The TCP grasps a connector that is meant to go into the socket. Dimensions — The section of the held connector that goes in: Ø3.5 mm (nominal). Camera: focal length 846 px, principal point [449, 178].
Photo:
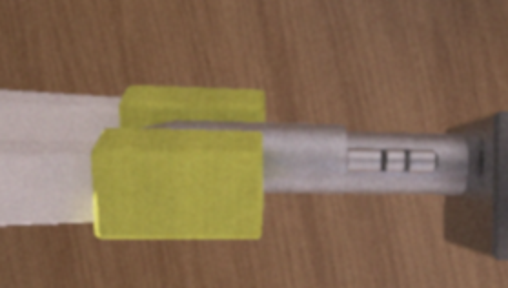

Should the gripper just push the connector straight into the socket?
Yes. It's lined up and straight, so push it straight in.
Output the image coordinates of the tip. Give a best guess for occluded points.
[436, 161]
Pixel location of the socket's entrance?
[481, 162]
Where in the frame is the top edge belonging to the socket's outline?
[481, 149]
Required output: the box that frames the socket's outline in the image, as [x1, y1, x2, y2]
[478, 149, 484, 175]
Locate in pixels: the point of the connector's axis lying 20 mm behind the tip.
[302, 158]
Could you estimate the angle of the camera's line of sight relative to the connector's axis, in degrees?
79°
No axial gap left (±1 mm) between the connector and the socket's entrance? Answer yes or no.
No
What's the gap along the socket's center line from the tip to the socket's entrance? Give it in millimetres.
7.0 mm
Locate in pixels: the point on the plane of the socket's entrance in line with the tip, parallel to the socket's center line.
[481, 161]
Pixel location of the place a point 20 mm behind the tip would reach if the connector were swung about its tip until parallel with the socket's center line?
[302, 158]
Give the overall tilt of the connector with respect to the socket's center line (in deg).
0°
